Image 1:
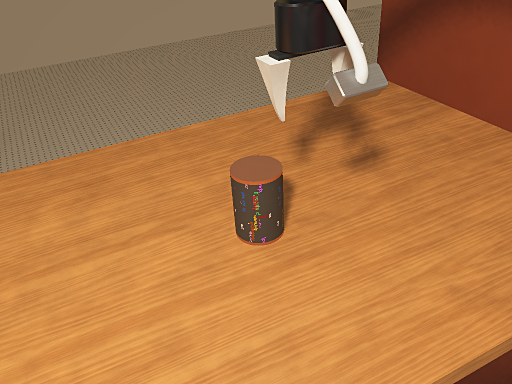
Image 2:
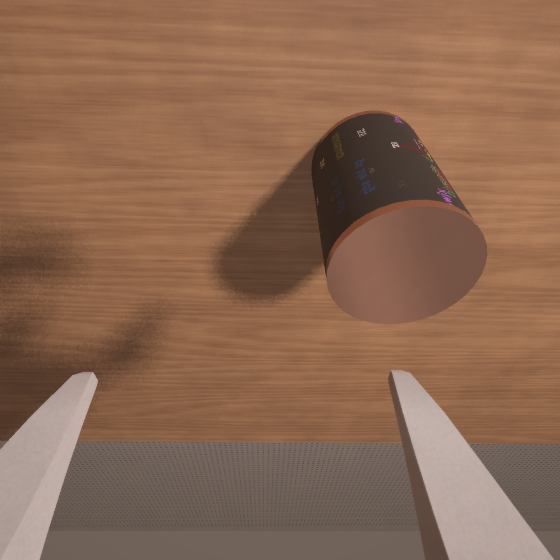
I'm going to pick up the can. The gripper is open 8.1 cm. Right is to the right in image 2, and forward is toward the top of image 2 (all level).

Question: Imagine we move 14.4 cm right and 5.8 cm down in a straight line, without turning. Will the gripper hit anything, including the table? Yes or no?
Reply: No
